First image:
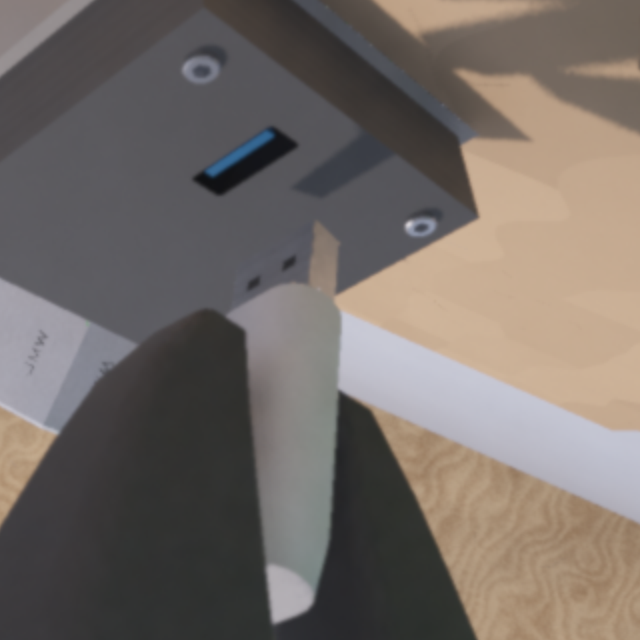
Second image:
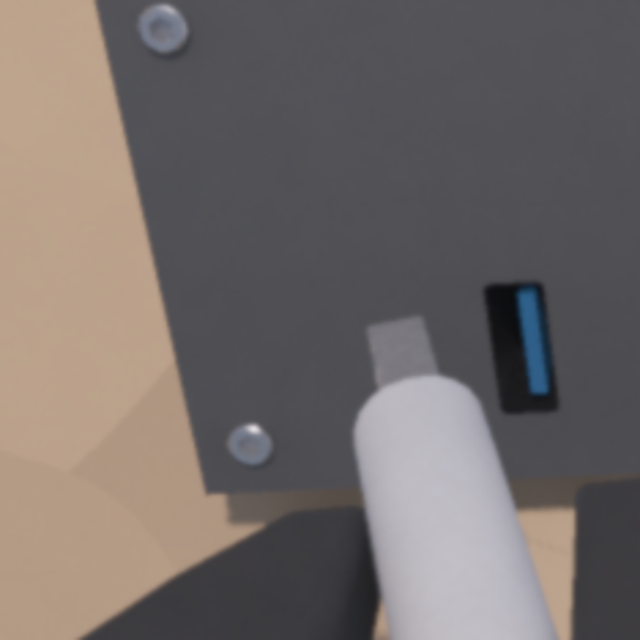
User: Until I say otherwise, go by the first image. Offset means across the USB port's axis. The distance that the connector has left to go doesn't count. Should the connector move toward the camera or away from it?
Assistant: toward
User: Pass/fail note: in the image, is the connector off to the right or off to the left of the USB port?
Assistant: Off to the right
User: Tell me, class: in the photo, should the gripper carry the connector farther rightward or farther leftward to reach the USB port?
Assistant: It should carry it farther leftward.
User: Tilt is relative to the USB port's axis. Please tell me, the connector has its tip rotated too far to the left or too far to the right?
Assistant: Too far to the right.
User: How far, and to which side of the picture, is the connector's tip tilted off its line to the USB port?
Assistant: 10.0° to the right
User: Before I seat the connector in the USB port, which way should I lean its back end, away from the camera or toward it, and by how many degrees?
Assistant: Away from the camera, by 14.4 degrees.
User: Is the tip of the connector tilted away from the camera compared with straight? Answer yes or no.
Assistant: yes
